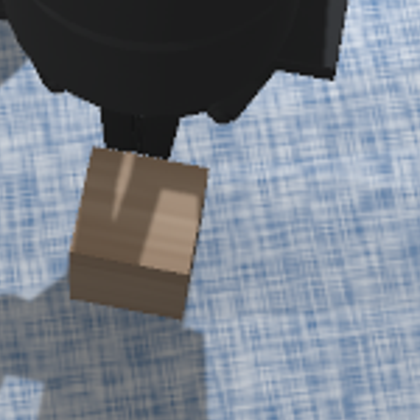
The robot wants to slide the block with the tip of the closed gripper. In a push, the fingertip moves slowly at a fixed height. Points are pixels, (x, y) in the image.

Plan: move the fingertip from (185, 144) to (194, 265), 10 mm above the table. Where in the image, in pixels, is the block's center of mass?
(138, 234)

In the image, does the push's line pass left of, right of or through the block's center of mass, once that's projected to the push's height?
Right of it

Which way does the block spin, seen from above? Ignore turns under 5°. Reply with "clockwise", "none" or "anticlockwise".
clockwise
